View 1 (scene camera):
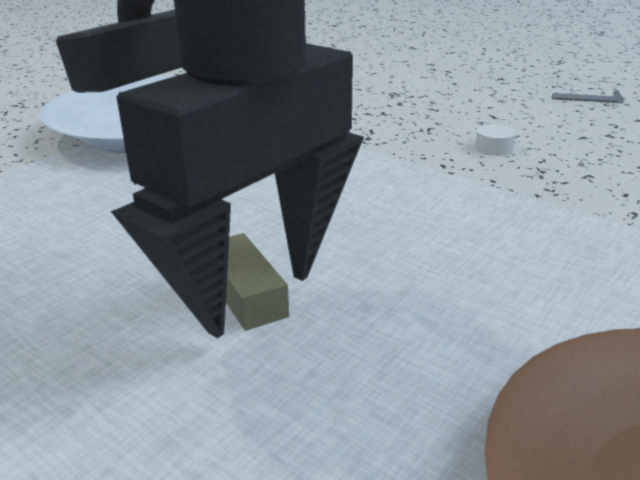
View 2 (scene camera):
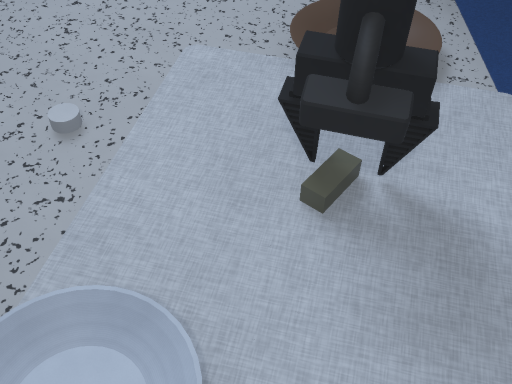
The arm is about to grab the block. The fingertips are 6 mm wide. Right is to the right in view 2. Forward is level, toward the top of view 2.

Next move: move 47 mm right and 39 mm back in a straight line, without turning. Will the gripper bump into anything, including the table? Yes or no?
Yes
